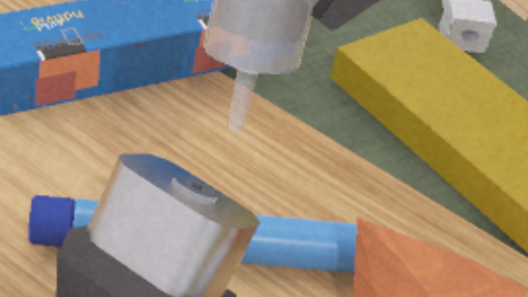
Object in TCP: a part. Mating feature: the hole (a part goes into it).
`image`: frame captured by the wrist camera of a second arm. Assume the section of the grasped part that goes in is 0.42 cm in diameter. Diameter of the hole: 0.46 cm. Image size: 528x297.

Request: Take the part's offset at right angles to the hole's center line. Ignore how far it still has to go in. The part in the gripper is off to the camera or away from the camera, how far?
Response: To the camera, 27 mm.

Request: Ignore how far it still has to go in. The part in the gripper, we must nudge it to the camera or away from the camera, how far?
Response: Away from the camera, 27 mm.

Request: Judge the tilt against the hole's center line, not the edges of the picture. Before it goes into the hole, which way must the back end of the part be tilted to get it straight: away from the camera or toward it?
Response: The back end must be tilted 11° away from the camera.

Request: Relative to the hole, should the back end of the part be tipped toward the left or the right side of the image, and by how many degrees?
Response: Toward the right side, 12 degrees

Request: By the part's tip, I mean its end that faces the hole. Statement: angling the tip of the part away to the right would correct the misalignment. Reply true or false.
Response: false
